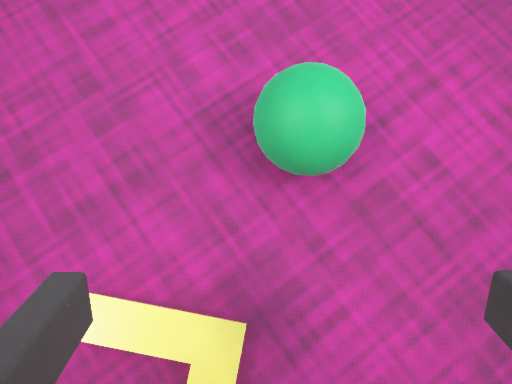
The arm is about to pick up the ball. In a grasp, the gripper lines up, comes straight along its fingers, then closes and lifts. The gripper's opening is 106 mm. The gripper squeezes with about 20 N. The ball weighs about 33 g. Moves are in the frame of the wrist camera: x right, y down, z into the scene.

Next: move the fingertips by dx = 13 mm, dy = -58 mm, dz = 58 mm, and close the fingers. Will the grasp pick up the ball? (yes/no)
yes

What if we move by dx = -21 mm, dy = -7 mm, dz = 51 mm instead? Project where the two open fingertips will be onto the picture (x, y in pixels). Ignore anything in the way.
(90, 244) and (359, 243)

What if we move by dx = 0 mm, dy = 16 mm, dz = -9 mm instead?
(75, 373) and (508, 370)

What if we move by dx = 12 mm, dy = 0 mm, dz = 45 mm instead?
(171, 266) and (450, 264)

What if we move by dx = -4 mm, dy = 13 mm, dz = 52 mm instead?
(134, 296) and (401, 295)

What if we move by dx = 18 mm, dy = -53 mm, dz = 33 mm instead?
(182, 121) and (485, 121)

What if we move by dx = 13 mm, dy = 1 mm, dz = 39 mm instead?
(169, 270) and (460, 269)

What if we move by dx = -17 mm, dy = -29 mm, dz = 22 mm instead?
(64, 189) and (394, 188)

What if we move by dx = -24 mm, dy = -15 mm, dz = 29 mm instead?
(56, 229) and (368, 228)
